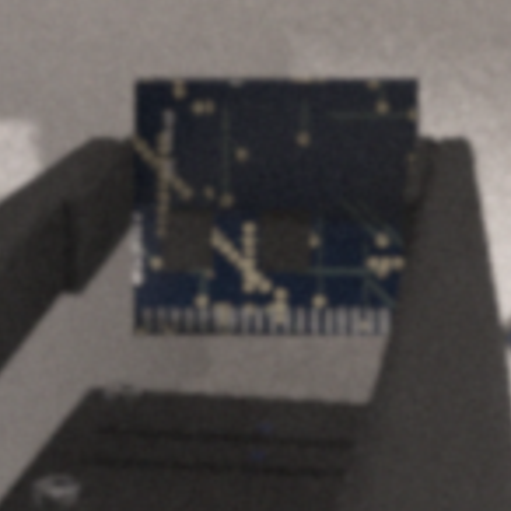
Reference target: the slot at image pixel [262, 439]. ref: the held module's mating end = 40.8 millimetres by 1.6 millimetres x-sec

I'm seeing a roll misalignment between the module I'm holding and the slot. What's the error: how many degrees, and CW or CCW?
9° CW

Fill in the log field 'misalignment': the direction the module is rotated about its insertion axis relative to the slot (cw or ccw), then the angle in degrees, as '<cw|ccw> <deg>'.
cw 9

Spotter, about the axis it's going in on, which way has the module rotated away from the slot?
Clockwise

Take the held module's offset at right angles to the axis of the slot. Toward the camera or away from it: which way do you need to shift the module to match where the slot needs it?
Toward

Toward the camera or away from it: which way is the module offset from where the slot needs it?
Away

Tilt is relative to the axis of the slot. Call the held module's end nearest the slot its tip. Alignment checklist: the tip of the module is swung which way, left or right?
right

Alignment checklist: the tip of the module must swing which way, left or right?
left

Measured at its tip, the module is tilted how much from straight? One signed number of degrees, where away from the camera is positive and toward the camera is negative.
+19°
